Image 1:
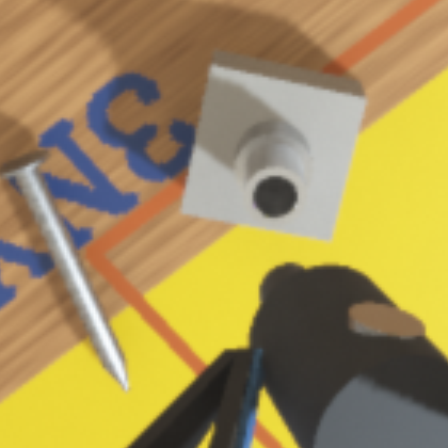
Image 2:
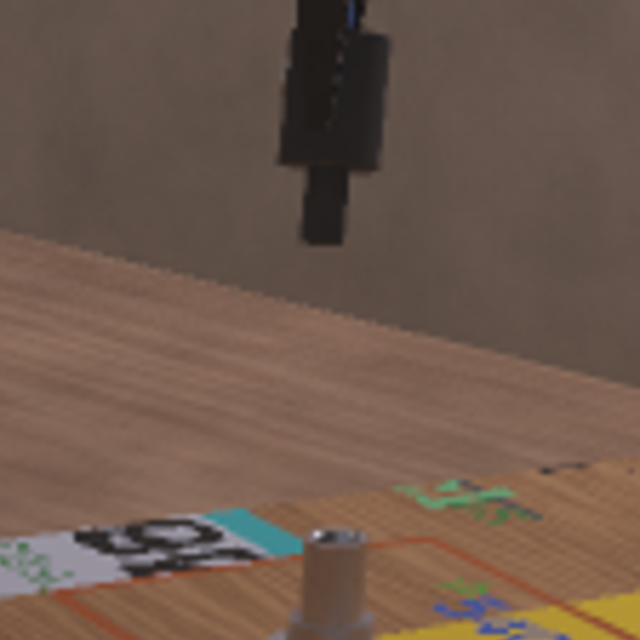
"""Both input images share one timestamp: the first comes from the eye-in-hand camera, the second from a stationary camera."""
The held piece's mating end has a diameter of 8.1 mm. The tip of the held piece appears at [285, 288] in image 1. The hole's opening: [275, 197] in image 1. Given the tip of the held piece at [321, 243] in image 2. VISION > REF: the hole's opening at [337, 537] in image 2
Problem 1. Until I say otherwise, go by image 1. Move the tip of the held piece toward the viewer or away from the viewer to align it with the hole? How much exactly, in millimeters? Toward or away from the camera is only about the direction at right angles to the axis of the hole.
Away, 6.7 mm

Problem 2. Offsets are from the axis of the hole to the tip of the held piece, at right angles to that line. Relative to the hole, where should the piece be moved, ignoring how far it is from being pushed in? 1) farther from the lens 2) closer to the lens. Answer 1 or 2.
1

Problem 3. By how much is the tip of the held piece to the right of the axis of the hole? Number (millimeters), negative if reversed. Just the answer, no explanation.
+0.8

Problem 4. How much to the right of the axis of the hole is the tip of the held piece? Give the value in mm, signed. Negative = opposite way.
+0.8

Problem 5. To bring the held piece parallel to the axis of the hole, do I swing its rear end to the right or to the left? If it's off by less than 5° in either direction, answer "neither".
Left

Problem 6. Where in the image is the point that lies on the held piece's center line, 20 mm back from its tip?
[335, 353]

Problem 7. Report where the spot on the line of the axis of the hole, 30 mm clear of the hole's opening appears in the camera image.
[278, 260]

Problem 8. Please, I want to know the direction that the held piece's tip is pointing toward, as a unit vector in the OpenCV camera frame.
[-0.37, -0.27, 0.89]

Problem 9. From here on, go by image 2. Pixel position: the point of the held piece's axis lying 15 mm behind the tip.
[329, 164]

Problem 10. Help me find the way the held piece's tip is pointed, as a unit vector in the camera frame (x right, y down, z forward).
[-0.05, 0.98, -0.21]

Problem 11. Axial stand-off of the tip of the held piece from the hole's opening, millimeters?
55.4 mm

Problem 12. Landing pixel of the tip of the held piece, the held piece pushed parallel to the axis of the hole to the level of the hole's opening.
[301, 534]

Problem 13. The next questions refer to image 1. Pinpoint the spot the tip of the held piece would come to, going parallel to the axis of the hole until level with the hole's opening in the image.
[277, 163]

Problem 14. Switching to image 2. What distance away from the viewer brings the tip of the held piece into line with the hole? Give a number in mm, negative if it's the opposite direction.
-1.3
